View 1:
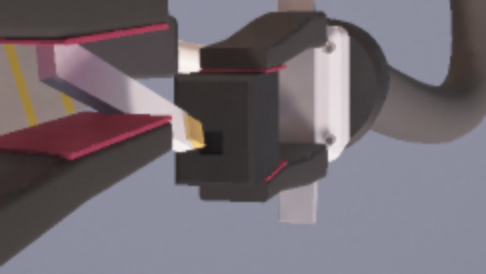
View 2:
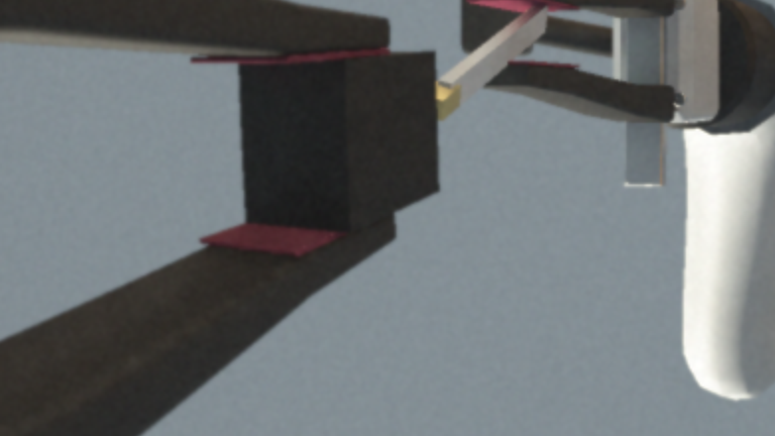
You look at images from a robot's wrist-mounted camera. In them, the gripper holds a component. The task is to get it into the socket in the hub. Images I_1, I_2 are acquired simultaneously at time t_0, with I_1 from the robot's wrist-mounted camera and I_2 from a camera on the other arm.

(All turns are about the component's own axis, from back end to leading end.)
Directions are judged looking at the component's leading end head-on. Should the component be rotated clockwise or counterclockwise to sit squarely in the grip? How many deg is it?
Counterclockwise, 16°
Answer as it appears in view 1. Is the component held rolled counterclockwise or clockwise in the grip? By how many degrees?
Counterclockwise, 16°
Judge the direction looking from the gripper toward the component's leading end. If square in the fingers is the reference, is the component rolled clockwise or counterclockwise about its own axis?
Counterclockwise
